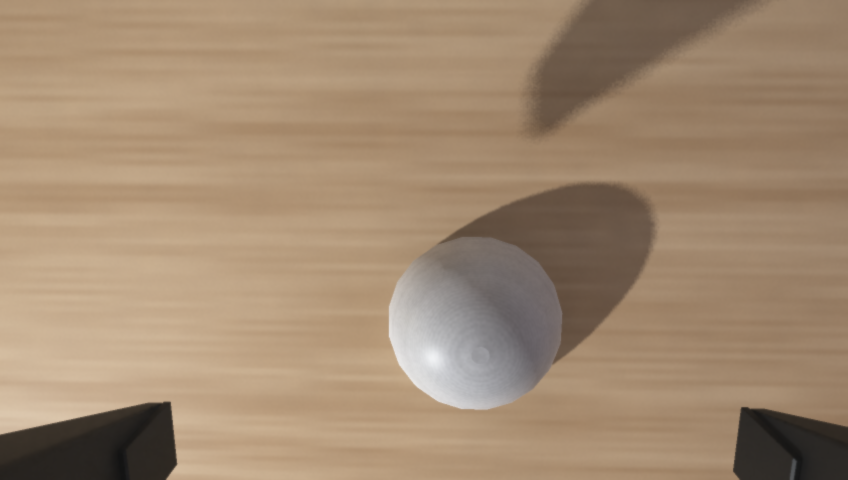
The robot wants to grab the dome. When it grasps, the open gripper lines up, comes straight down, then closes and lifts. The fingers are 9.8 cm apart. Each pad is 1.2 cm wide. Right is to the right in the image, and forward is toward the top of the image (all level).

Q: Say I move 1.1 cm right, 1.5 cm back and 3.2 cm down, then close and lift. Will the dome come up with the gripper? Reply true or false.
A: false
